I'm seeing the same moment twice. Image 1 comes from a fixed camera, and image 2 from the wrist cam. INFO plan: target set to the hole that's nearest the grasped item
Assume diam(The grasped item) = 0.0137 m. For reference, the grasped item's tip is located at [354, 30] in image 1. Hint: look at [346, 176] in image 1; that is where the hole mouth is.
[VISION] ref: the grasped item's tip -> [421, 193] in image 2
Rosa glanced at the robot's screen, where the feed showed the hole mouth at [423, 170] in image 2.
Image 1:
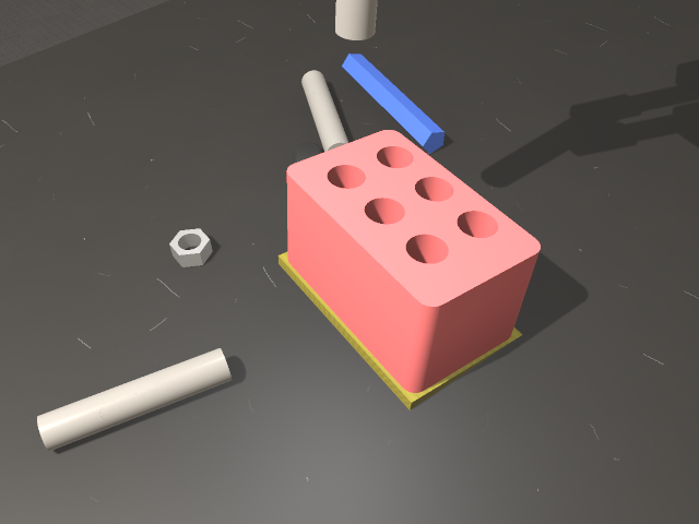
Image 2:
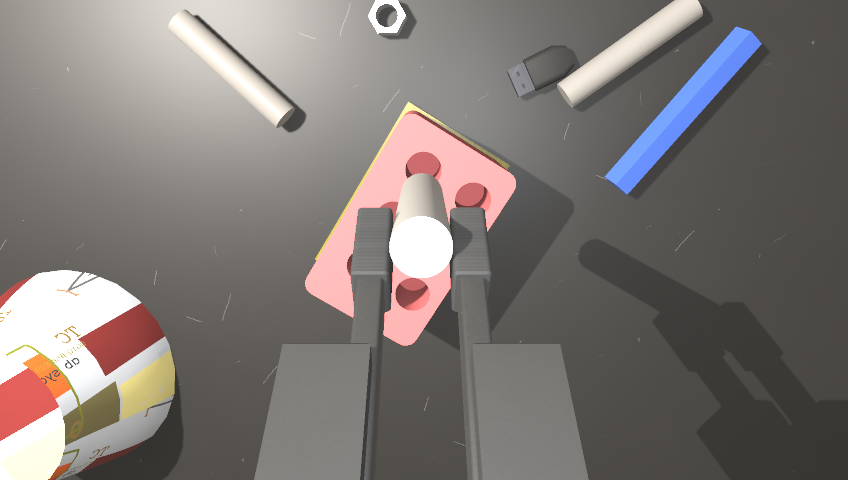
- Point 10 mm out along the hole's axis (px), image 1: [347, 156]
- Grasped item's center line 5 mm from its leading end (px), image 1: [355, 16]
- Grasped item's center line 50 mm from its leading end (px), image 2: [421, 226]
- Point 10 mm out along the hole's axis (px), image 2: [423, 173]
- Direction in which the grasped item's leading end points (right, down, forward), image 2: [0.00, -0.24, 0.97]
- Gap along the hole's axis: 63 mm
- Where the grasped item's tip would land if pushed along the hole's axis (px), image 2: [421, 170]
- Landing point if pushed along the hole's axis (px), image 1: [345, 177]
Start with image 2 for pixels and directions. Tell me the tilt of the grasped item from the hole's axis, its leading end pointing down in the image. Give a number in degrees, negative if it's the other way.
0.0
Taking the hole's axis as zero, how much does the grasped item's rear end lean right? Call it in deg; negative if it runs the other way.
-0.1
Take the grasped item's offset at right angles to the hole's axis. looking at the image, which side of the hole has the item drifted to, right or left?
left
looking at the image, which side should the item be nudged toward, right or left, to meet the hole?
right
